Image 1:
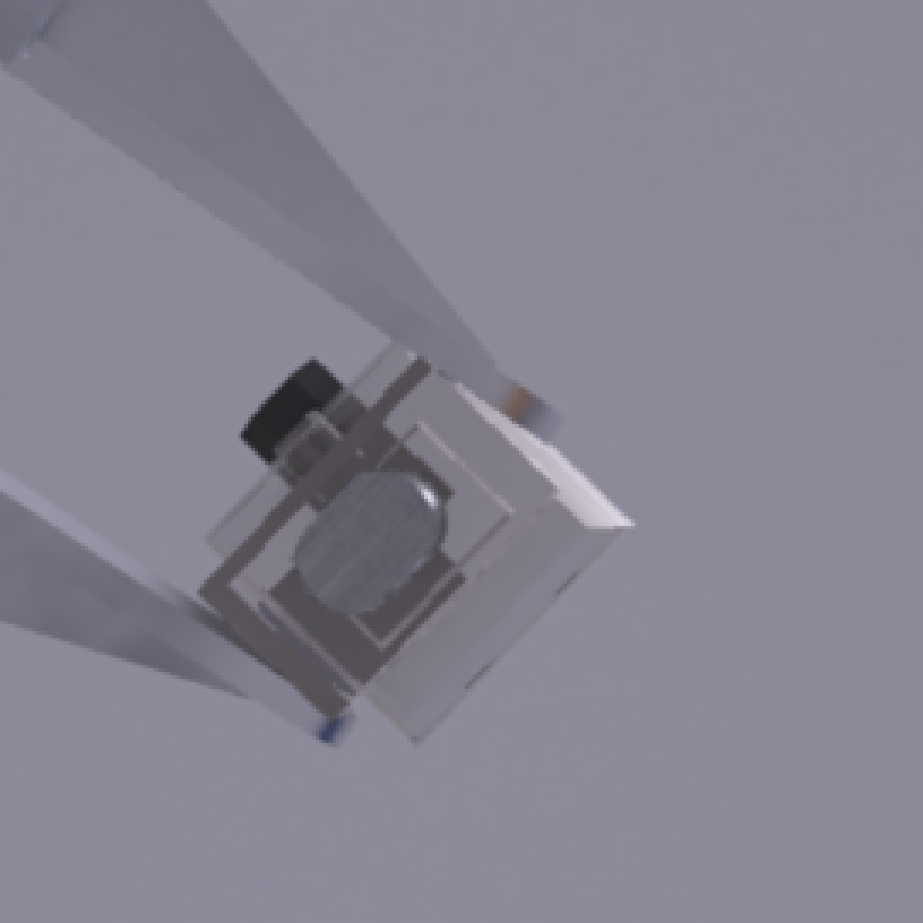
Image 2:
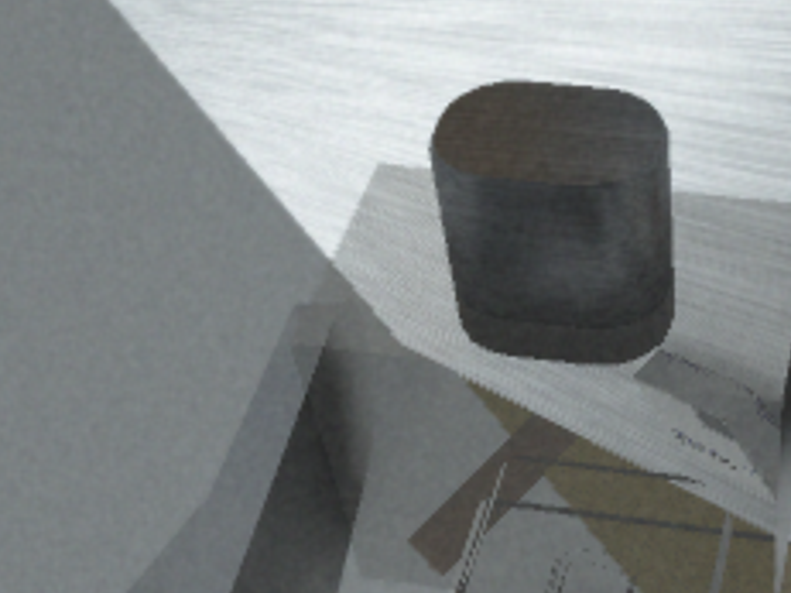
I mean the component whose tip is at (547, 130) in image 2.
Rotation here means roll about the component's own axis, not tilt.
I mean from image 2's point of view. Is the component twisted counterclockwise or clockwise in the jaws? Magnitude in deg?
9° clockwise
